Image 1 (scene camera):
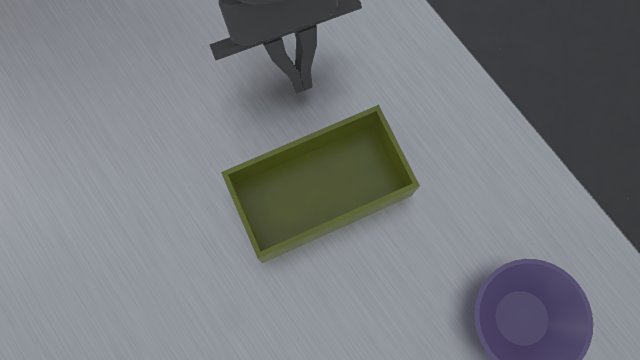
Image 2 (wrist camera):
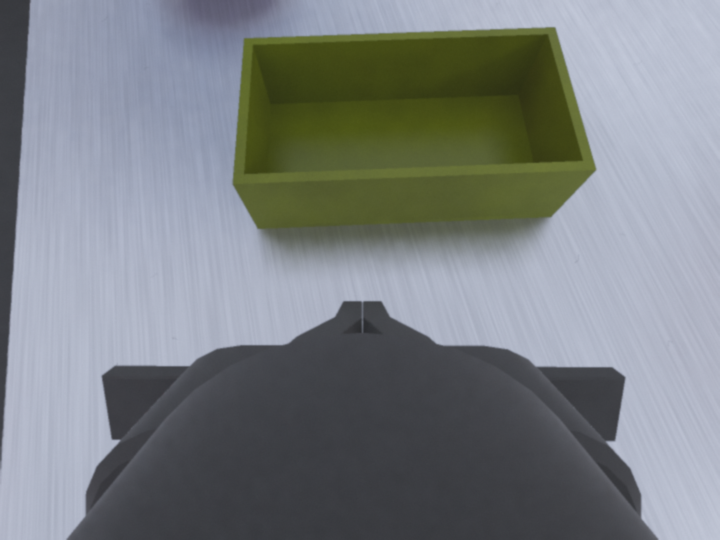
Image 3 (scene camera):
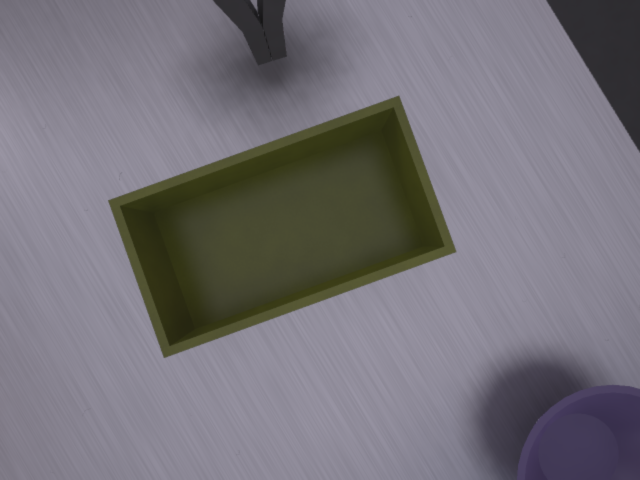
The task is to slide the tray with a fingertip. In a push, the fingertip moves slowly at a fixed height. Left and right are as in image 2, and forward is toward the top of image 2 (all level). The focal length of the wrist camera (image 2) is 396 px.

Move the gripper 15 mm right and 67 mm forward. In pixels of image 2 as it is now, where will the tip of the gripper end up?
(396, 168)

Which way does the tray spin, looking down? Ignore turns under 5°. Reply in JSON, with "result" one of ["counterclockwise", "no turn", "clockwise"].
{"result": "no turn"}
